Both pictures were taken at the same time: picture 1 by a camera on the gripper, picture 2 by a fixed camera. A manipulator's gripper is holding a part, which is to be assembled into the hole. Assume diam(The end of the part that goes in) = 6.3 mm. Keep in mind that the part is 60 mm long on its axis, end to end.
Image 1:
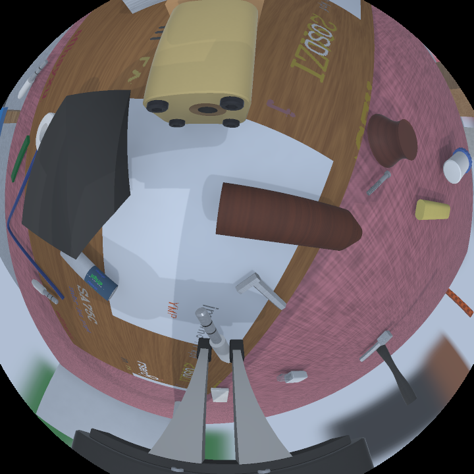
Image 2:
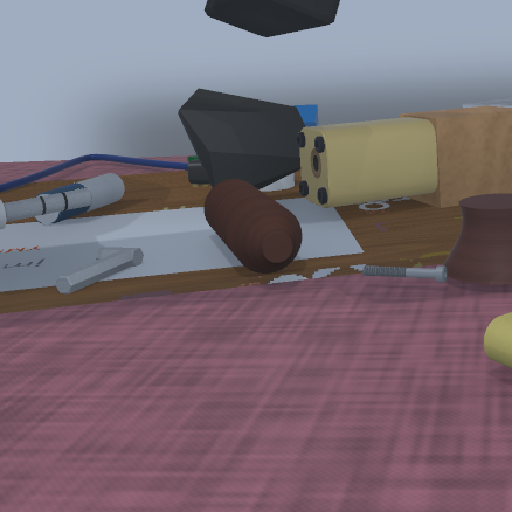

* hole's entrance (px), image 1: x=207, y=110
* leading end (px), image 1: x=200, y=310
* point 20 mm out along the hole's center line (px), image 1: x=202, y=166
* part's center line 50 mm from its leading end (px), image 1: x=225, y=353
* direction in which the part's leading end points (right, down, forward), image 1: [-0.21, -0.89, -0.40]
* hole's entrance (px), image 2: x=315, y=163
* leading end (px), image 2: x=89, y=196
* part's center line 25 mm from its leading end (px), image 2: x=16, y=210
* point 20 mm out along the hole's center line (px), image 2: x=268, y=169
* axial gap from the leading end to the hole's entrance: 85.9 mm
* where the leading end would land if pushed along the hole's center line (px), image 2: x=314, y=168
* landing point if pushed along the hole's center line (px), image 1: x=203, y=112
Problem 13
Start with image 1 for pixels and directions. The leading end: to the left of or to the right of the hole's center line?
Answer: left
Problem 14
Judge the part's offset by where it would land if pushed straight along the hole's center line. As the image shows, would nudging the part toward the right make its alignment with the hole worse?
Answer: No
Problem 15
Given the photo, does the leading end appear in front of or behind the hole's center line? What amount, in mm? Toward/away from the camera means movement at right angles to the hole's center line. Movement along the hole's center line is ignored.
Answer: behind, 2.8 mm
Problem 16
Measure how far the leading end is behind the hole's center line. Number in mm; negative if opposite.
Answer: 2.8
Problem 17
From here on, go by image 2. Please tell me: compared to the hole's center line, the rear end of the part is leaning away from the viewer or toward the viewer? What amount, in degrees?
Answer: toward, 16 degrees
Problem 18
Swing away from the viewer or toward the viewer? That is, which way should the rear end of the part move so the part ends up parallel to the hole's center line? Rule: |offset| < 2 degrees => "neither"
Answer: away
